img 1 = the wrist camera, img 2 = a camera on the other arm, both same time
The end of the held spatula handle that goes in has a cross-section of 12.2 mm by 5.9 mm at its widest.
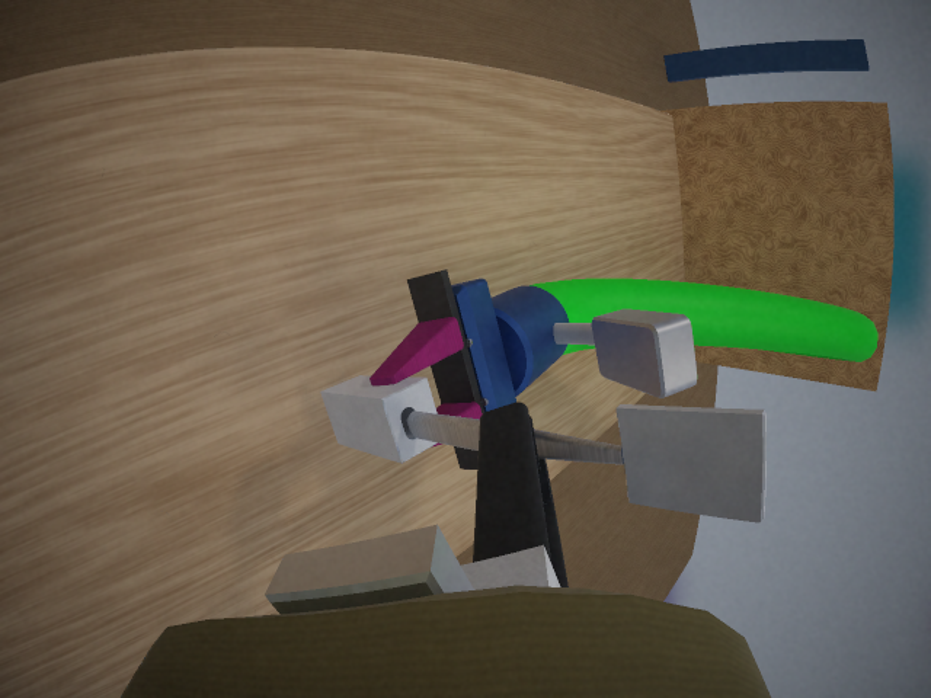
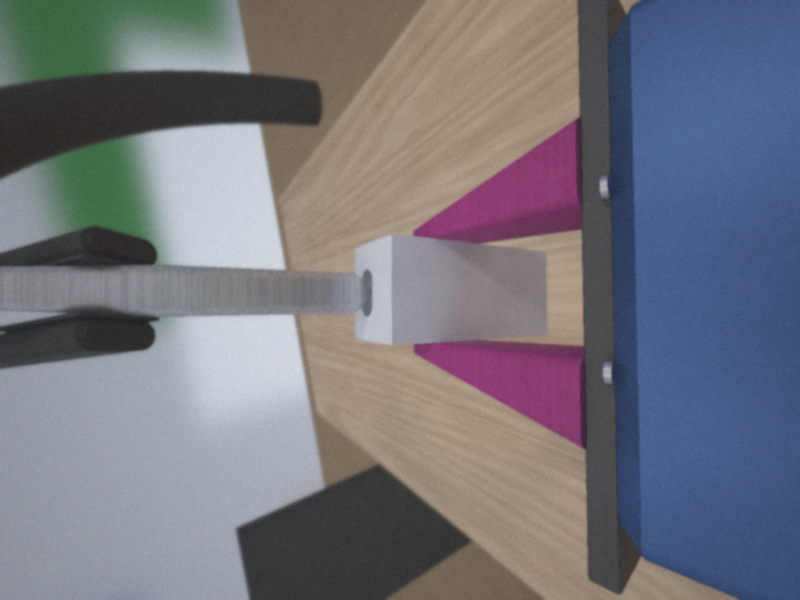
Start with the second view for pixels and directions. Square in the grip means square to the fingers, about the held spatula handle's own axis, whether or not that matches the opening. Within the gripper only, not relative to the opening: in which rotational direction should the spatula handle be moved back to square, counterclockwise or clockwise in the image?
Counterclockwise
